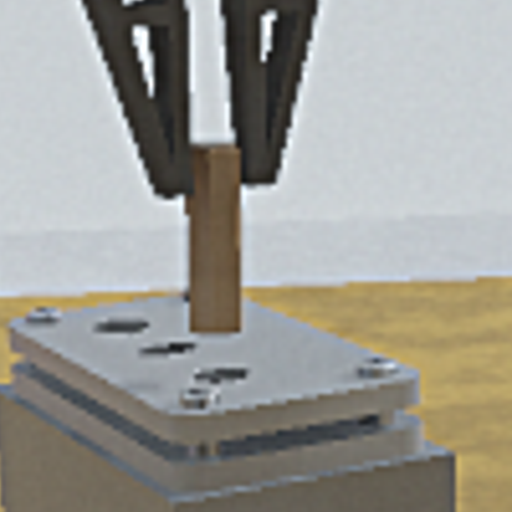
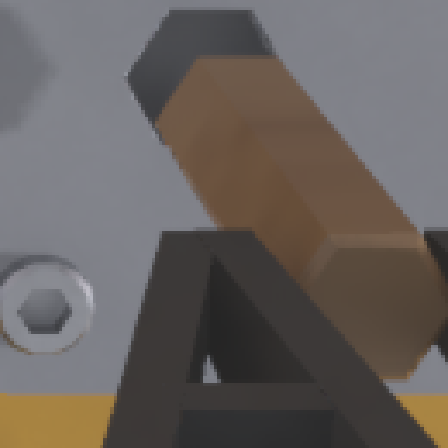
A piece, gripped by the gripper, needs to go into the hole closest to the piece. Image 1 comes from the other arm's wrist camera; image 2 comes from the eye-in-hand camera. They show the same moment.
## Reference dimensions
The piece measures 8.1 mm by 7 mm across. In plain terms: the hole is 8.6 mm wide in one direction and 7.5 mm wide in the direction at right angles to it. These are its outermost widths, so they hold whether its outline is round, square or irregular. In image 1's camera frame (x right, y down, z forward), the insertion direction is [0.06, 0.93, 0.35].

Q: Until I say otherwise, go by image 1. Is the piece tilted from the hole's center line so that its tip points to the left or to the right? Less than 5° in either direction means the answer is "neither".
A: neither
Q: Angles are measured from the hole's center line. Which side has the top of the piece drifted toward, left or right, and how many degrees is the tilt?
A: Right, 2°
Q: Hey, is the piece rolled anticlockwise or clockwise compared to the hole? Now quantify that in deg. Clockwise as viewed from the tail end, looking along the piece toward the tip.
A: 0°
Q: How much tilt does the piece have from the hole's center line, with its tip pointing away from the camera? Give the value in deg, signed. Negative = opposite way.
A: 1
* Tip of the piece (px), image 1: (217, 330)
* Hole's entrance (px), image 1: (219, 375)
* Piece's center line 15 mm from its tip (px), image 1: (214, 218)
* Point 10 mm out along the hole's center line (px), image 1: (215, 301)
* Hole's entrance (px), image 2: (206, 79)
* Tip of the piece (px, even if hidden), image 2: (230, 118)
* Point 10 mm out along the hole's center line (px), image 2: (249, 140)
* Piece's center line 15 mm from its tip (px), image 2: (311, 228)
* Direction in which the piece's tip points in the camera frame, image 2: [-0.03, -0.27, 0.96]
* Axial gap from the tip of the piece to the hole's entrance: 0.6 cm
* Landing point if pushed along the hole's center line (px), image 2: (204, 81)
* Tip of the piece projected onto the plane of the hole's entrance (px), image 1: (219, 375)
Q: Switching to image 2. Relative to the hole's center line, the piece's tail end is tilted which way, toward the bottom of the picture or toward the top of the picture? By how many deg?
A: 1° down
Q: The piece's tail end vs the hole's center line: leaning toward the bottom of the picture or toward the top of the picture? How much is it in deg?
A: 1° down
